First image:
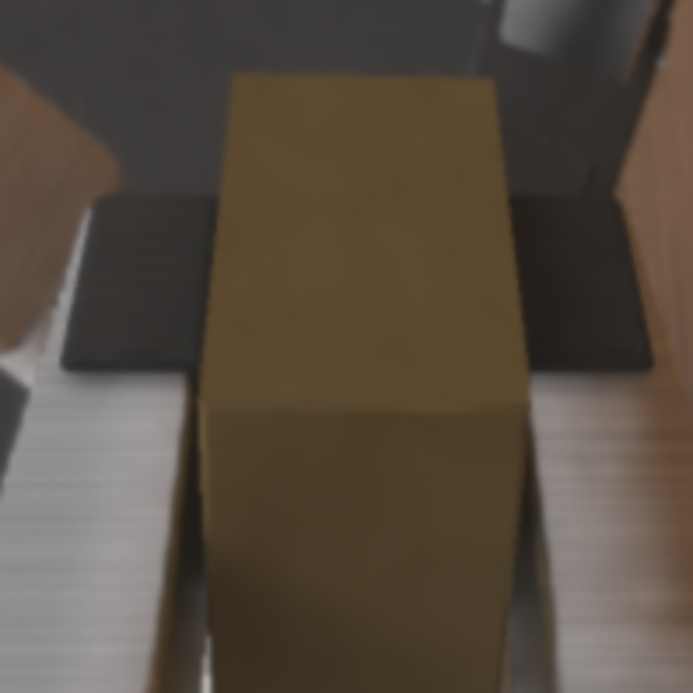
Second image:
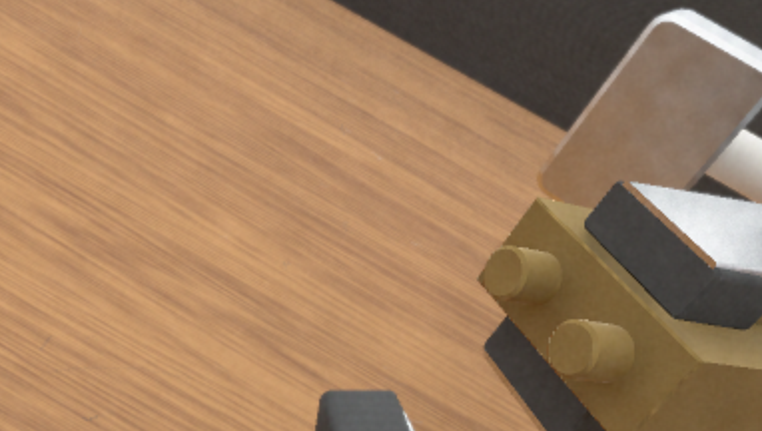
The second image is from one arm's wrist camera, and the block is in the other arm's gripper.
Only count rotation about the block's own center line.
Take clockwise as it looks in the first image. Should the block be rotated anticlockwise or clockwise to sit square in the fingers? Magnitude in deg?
anticlockwise, 1°
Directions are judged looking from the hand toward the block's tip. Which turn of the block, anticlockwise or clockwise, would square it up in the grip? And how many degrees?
anticlockwise, 1°
